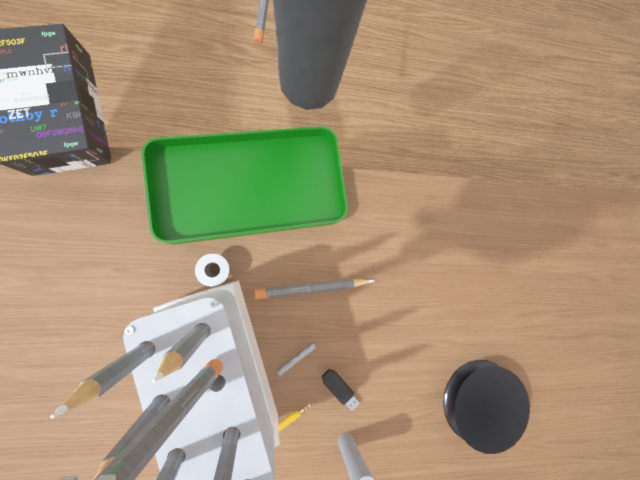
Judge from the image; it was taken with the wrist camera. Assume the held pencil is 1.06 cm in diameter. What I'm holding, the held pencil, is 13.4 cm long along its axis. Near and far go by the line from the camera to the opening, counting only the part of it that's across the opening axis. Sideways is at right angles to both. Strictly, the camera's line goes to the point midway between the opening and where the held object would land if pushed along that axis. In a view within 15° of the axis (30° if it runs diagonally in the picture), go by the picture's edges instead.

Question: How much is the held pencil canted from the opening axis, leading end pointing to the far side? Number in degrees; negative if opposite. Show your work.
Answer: Leading end at [215, 366]
50 mm back along its center line: [182, 404]
If it were straight, that would be at [199, 397]
The difference has a component of 13.4 px to the far side
At about 2.14 px/mm, that's 13.4 / 2.14 = 6.3 mm
Its tail end leans asin(6.3 / 50) = 7° that way, so its leading end points to the near side
Answer: -7
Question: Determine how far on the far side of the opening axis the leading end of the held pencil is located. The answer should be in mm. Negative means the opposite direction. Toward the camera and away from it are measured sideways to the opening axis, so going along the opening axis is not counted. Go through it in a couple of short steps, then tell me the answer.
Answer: Leading end at [215, 366], opening at [216, 383]
Gap along the axis ≈ 4.4 mm
Pushed straight in, it lands at [216, 364]
Its miss has a component of 17.8 px to the near side
Scale that way ≈ 1.58 px/mm
Offset = 17.8 / 1.58 = 11.3 mm
Answer: -11.3
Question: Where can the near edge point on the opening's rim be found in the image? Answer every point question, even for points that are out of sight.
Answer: [220, 374]
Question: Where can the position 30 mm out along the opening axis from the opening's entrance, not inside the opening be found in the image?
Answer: [208, 402]
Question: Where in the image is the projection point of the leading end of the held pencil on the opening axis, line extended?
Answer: [215, 385]
